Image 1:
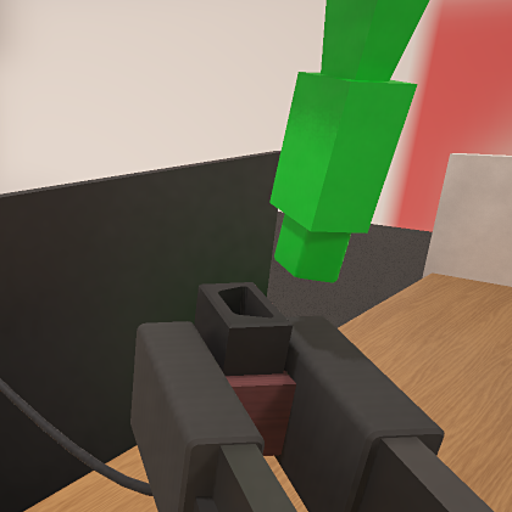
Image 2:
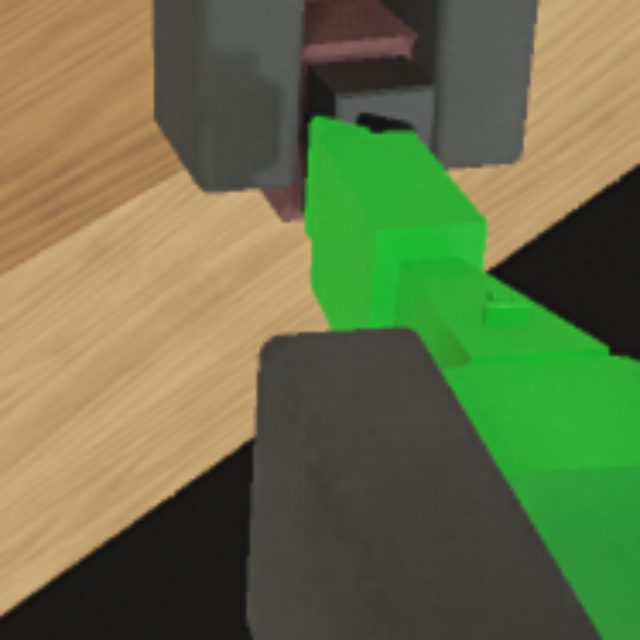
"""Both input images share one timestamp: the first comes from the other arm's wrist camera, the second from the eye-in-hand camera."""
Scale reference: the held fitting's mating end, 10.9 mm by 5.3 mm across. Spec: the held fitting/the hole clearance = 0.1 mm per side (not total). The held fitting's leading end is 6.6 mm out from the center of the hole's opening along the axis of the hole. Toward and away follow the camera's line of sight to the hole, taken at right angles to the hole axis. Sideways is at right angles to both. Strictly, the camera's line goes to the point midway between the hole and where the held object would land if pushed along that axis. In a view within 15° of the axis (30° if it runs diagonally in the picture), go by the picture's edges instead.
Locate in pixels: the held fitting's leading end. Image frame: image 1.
[301, 267]
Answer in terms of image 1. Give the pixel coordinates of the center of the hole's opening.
[242, 301]
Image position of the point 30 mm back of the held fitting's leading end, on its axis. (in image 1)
[363, 39]
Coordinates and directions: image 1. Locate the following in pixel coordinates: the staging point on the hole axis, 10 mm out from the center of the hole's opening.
[252, 240]
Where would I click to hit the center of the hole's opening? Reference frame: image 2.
[382, 168]
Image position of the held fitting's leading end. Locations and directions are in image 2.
[336, 172]
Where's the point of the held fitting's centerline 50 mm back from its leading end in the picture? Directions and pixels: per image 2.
[543, 503]
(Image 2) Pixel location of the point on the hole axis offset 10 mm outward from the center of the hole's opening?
[422, 212]
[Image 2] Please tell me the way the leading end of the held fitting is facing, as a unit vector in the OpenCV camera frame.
[-0.02, -0.48, 0.88]
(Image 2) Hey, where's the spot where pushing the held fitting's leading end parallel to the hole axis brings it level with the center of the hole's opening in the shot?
[313, 144]
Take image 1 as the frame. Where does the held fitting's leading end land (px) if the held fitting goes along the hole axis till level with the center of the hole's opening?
[293, 308]
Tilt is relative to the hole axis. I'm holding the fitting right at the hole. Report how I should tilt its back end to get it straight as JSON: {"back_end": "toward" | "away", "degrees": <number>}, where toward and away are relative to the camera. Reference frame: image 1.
{"back_end": "toward", "degrees": 2}
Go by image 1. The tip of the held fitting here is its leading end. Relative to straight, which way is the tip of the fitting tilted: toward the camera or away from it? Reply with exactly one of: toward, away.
toward
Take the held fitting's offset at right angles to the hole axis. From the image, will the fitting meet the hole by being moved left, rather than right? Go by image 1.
Yes
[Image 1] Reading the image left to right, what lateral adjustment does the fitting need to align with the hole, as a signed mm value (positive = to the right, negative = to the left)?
-7.1 mm
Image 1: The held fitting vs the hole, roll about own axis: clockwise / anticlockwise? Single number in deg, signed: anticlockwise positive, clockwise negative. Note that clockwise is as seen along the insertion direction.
-1
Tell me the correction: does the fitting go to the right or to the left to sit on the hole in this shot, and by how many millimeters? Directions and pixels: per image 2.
To the right, 6.7 millimeters
